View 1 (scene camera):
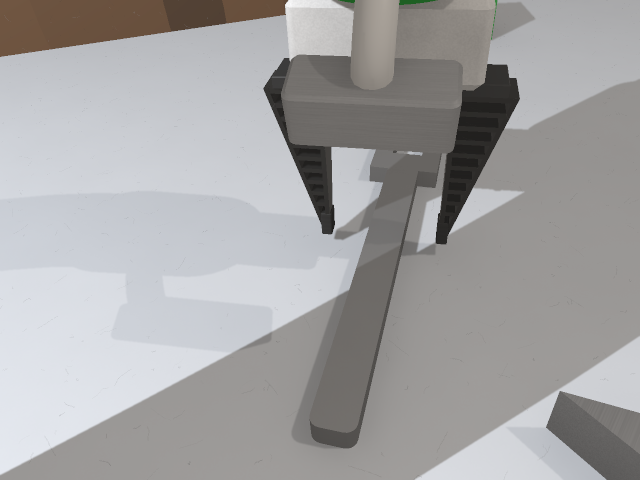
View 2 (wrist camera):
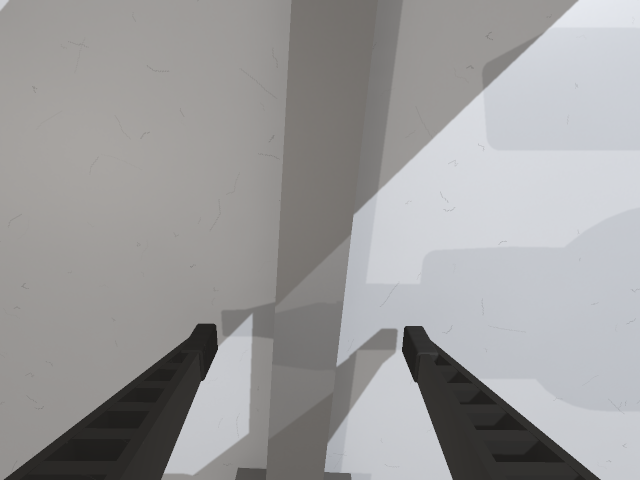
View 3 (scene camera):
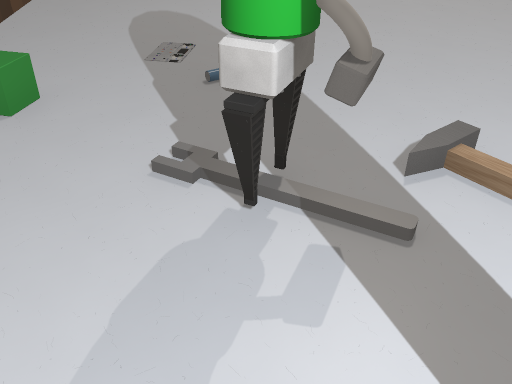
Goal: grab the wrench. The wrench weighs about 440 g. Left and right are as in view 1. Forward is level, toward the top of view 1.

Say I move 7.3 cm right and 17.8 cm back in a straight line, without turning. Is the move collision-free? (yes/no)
no
